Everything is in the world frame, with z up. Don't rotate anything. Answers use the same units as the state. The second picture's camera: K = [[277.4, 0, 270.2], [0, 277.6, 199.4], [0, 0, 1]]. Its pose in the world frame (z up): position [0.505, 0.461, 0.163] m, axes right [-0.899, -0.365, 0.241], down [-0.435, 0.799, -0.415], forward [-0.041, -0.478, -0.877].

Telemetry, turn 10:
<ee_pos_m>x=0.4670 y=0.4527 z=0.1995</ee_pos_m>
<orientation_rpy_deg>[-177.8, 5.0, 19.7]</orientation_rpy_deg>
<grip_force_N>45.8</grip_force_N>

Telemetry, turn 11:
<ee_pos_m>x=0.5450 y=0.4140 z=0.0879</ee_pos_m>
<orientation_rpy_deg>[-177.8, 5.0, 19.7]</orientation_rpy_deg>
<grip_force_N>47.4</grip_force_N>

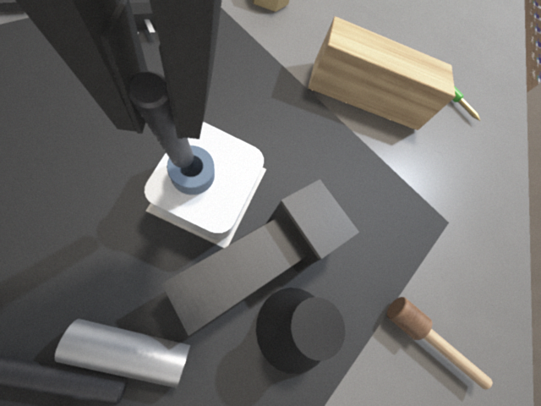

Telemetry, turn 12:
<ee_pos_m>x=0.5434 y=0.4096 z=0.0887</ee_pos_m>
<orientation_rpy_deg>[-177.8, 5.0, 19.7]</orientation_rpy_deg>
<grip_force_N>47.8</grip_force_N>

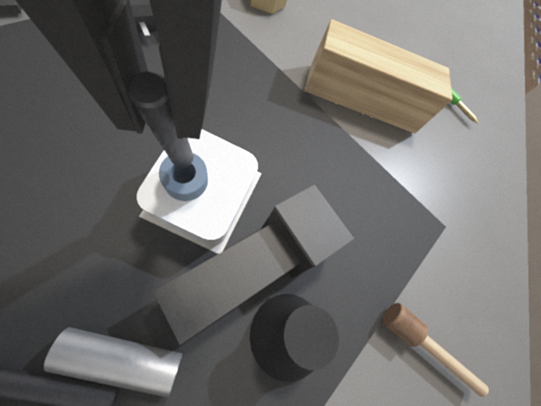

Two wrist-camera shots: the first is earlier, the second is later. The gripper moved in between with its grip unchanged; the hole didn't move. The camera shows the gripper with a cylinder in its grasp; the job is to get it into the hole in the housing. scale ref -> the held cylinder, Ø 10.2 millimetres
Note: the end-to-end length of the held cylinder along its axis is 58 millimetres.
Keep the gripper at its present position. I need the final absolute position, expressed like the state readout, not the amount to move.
x=0.5434 y=0.4096 z=0.0887

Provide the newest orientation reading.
[-177.8, 5.0, 19.7]

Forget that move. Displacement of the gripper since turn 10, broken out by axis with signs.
x=0.0764 y=-0.0431 z=-0.1108

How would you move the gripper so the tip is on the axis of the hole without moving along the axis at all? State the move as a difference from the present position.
x=-0.0012 y=0.0034 z=-0.0006
